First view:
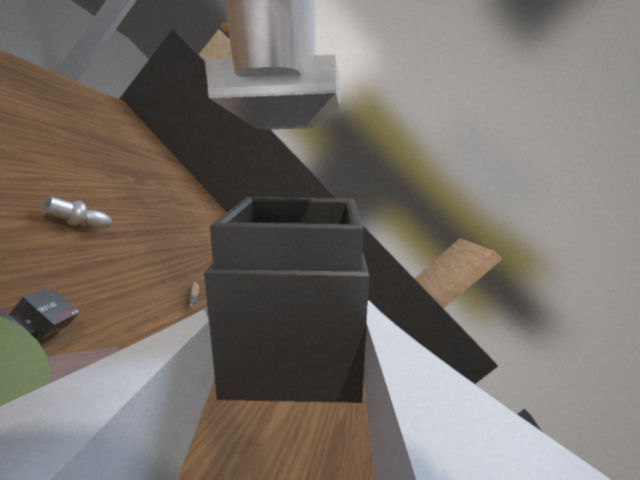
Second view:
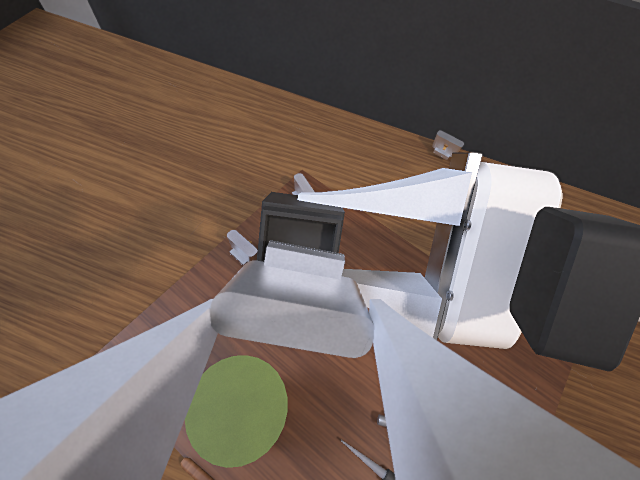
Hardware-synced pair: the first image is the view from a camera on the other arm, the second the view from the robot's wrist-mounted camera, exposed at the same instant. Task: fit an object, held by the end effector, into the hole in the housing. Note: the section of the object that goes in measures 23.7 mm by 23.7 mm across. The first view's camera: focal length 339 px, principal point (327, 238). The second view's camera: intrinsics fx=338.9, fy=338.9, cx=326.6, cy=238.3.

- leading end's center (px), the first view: (285, 127)
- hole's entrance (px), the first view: (294, 209)
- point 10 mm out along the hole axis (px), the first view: (293, 167)
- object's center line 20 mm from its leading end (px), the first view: (279, 26)
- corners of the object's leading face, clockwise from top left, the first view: (254, 127), (306, 125), (312, 128), (267, 129)
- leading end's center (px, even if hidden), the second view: (301, 274)
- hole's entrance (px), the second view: (298, 253)
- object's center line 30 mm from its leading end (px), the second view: (293, 321)
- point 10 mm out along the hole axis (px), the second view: (296, 261)
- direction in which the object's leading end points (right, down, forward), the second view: [0.00, -0.29, 0.96]
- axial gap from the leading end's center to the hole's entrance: 18.9 mm
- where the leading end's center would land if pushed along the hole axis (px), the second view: (303, 257)
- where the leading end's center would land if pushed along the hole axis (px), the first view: (287, 210)
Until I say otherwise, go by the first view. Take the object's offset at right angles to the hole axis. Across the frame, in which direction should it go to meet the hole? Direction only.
right
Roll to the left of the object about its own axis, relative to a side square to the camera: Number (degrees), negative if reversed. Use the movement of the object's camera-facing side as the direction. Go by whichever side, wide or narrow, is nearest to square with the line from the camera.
11
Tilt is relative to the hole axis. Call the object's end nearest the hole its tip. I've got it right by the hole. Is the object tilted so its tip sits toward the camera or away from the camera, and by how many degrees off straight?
Tip toward the camera, 2°
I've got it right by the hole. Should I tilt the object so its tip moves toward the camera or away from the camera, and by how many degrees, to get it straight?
Tip away from the camera, 2°
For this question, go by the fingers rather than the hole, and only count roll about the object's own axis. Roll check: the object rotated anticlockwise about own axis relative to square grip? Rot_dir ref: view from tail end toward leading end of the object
no
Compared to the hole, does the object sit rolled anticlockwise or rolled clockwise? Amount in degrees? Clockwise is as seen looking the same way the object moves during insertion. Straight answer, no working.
clockwise, 3 deg
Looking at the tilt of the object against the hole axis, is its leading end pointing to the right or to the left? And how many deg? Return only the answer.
right, 2 deg
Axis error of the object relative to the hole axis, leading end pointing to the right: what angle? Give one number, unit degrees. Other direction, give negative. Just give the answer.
2
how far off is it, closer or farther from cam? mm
closer, 2.0 mm
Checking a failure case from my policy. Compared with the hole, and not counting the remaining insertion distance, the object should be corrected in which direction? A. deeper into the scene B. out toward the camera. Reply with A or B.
A
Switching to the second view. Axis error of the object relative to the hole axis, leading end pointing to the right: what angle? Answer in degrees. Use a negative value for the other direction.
2
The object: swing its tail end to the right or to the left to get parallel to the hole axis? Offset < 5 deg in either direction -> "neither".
neither
